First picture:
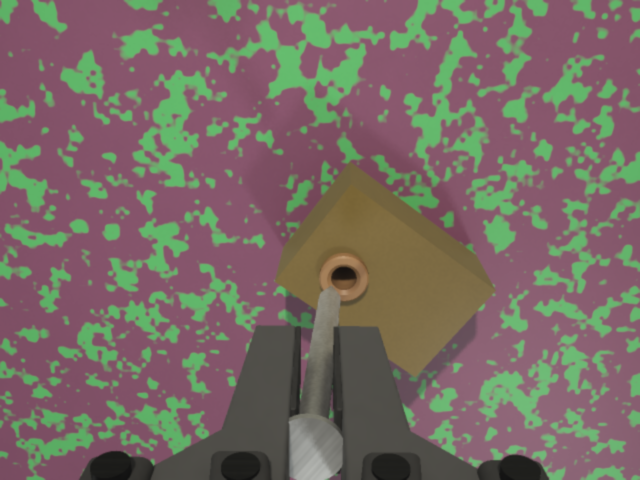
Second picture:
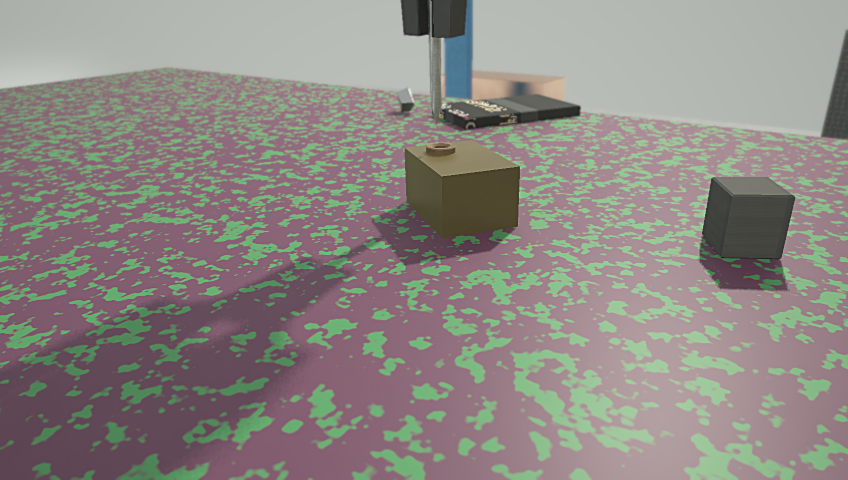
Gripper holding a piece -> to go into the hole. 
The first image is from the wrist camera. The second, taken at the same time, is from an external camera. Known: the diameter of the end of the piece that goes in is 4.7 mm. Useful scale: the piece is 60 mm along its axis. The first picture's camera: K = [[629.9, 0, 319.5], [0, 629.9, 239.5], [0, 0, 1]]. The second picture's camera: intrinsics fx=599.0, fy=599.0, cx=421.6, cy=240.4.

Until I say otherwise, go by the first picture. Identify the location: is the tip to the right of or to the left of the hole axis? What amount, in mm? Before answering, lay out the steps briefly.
Tip at (331, 287), hole at (343, 279)
Gap along the axis ≈ 8.5 mm
Pushed straight in, it lands at (331, 272)
Its miss has a component of 12.0 px to the left
Scale that way ≈ 4.13 px/mm
Offset = 12.0 / 4.13 = 2.9 mm
Answer: 2.9 mm left

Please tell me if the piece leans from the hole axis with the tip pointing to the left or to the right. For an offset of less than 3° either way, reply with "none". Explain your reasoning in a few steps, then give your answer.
Tip at (331, 287)
50 mm back along its center line: (314, 408)
If it were straight, that would be at (326, 419)
The difference has a component of 12.0 px to the left
At about 6.48 px/mm, that's 12.0 / 6.48 = 1.9 mm
Its back end leans asin(1.9 / 50) = 2° that way, so its tip points to the right
Answer: none

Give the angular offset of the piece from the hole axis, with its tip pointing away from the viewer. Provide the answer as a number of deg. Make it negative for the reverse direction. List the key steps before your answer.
If it were straight, the piece would be seen about 24° from end-on
It's seen about 22° from end-on
Its back end leans 24 - 22 = 2° toward the viewer, so its tip points away from the viewer
Answer: +2

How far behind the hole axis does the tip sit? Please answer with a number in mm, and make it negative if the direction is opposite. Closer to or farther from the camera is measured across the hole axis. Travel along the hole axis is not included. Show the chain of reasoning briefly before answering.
The first picture: tip at (331, 287), hole at (343, 279)
The second picture: tip at (436, 123), hole at (440, 145)
Let g be the gap along the axis, d the offset away from the first picture's camera, and s the offset to the right in the first picture
s ≈ -2.9 mm
In the first picture it looks 1.6 mm out along the axis: 0.4 g + 0.92 d + 0.02 s = 1.6
In the second picture it looks 9.1 mm out along the axis: 0.97 g - 0.2 d - 0.14 s = 9.1
Solving: g = 8.6 mm, d = -1.9 mm
Answer: -1.9

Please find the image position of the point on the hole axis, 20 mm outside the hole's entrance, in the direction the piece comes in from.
(344, 317)

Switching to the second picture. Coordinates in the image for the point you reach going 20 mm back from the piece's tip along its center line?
(435, 72)

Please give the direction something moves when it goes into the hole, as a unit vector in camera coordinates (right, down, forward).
[0.03, 0.92, 0.39]

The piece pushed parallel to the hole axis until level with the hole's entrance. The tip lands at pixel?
(437, 143)
